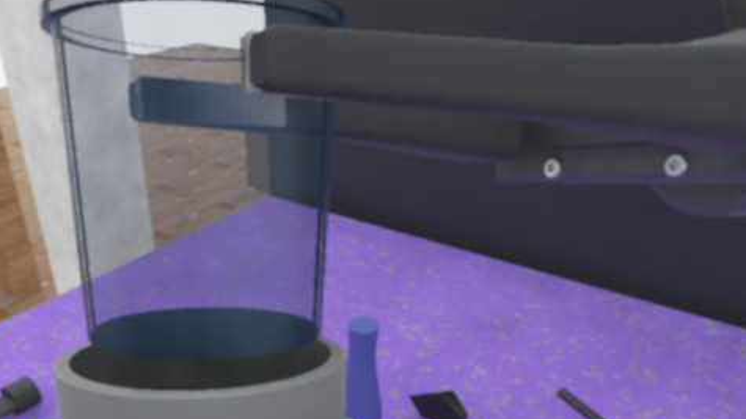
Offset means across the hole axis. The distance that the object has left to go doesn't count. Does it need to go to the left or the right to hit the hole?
left
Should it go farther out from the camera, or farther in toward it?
Farther in toward the camera, 4 mm.
